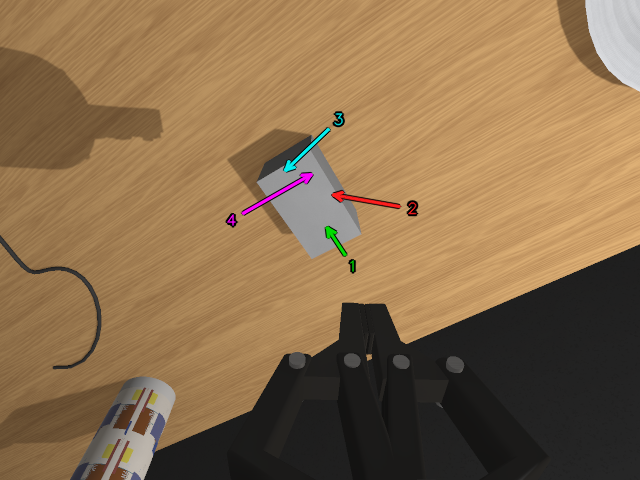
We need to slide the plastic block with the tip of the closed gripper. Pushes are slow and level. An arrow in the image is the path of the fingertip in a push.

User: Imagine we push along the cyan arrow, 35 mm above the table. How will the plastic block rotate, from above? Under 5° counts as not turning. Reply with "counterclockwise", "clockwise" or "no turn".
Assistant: counterclockwise
